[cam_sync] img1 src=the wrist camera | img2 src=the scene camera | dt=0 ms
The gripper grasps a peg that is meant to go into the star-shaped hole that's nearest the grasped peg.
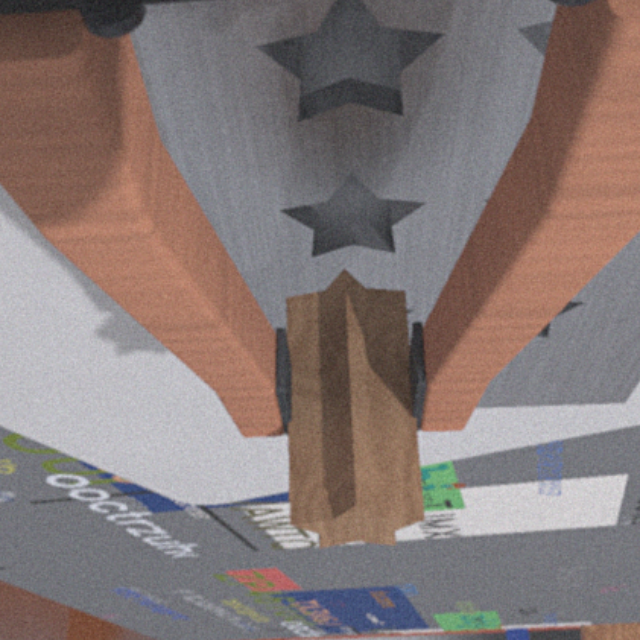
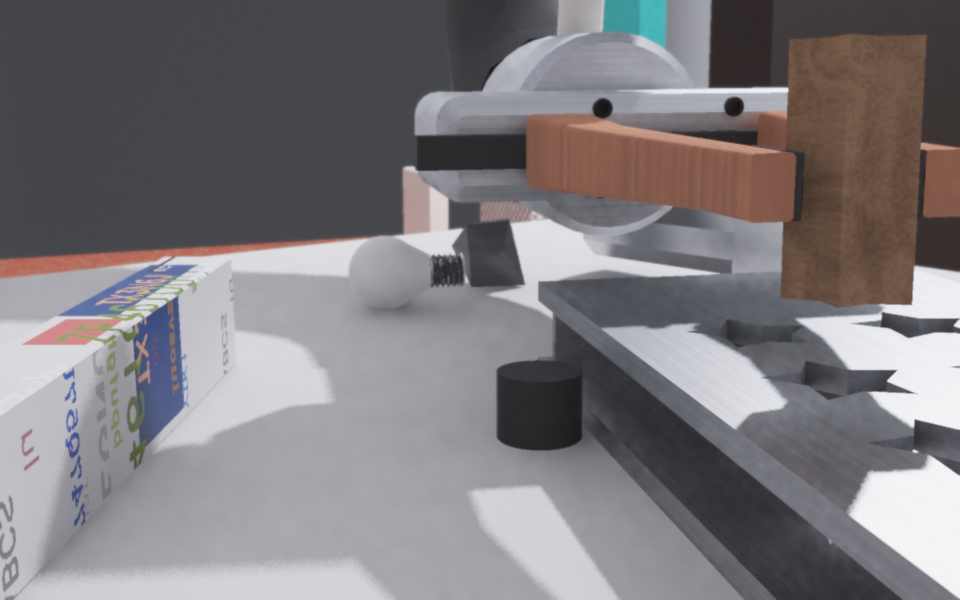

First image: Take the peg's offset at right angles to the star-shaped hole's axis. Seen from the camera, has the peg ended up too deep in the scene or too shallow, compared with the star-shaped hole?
Too deep

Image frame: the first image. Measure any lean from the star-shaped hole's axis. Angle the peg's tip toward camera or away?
toward

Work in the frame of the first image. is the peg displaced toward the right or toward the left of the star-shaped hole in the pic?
toward the left
